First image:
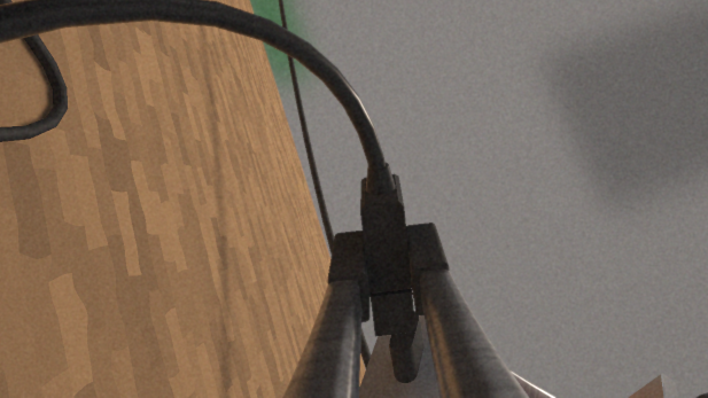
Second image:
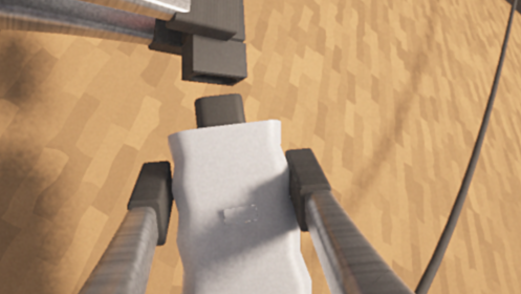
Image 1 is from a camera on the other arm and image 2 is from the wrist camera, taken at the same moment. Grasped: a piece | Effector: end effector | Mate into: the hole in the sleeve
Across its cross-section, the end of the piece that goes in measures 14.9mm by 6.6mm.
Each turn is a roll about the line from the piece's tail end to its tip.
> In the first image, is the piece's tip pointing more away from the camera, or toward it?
Toward
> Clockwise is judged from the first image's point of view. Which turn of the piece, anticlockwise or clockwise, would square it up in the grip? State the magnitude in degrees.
Clockwise, 9°
